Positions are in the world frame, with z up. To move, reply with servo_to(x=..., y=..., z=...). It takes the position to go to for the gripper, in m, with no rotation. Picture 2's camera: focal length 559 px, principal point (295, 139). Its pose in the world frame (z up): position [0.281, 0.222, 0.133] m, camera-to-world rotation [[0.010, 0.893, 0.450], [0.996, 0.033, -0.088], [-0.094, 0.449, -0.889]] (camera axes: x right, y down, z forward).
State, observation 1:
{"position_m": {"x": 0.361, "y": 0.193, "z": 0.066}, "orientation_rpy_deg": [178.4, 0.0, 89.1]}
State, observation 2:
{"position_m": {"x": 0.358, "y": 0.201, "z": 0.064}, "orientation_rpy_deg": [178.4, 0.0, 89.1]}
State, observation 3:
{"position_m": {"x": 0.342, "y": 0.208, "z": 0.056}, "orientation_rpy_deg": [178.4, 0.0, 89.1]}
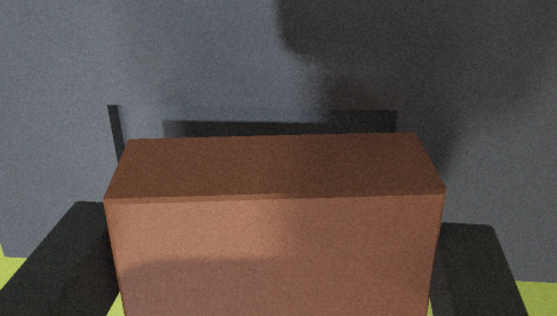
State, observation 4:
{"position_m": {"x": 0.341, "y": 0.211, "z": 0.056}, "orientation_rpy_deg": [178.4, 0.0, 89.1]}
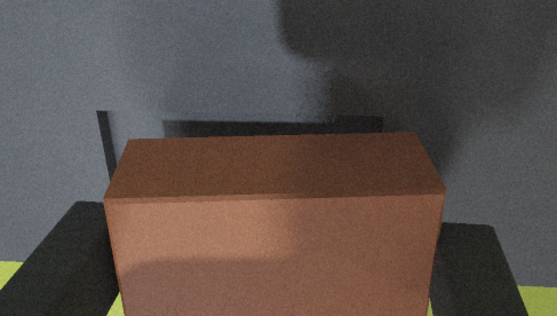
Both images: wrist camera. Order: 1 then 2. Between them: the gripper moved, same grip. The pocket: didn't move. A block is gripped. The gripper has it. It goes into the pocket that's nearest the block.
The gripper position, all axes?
{"x": 0.341, "y": 0.211, "z": 0.056}

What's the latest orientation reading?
[178.4, 0.0, 89.1]

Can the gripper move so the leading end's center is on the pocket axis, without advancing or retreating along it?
servo_to(x=0.342, y=0.204, z=0.056)
